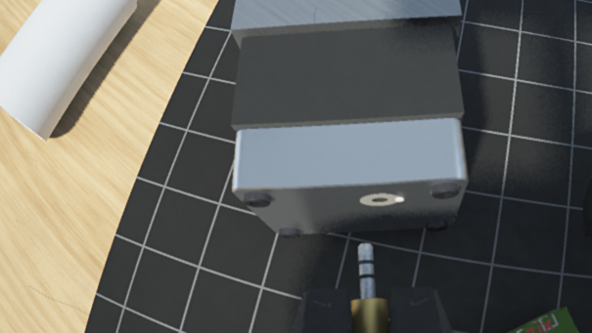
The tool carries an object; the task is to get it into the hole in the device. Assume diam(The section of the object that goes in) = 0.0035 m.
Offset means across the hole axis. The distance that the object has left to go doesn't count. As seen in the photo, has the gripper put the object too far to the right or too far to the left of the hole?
It has put it too far to the left.

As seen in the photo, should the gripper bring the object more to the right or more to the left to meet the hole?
It should bring it more to the right.

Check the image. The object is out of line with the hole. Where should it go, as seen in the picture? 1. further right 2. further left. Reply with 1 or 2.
1

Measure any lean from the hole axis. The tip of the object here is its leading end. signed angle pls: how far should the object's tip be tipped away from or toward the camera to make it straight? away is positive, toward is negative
-4°

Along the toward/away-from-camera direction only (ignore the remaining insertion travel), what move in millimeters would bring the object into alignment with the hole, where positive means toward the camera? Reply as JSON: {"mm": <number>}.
{"mm": 1.9}

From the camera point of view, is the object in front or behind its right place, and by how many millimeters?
Behind, 1.9 mm

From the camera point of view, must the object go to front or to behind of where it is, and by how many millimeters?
To front, 1.9 mm
